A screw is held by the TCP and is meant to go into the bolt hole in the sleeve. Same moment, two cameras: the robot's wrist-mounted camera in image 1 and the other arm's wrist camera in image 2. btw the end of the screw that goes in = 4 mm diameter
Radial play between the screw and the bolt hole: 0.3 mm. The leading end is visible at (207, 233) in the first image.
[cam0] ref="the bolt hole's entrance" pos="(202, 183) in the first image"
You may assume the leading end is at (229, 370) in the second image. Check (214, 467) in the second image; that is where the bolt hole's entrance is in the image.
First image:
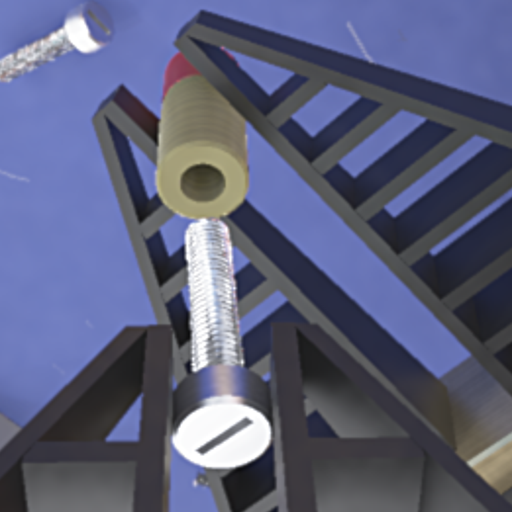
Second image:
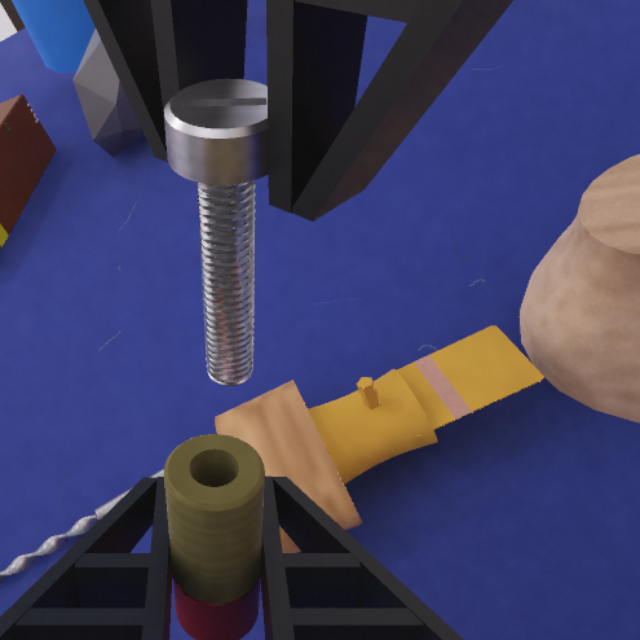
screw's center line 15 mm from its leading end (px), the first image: (217, 350)
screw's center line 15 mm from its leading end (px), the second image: (226, 221)
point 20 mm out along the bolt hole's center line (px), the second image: (210, 291)
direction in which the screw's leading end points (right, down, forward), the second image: [0.06, 0.72, 0.70]
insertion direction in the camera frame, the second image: [0.04, 0.77, 0.63]
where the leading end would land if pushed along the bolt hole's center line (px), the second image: (230, 461)
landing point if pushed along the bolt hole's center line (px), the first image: (207, 169)

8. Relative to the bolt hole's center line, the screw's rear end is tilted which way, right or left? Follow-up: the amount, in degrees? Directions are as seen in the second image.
1° left

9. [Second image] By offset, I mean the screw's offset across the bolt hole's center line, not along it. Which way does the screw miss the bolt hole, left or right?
right

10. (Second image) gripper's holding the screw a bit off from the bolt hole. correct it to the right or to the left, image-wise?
to the left

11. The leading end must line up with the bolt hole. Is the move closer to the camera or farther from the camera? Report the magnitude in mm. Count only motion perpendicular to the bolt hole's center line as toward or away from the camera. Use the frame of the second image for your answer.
1 mm closer

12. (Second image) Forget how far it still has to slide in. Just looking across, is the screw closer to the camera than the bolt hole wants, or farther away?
farther away

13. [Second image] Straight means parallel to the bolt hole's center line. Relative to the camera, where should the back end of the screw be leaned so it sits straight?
Away from the camera

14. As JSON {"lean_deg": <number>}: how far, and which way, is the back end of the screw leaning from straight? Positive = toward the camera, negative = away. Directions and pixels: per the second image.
{"lean_deg": 5}
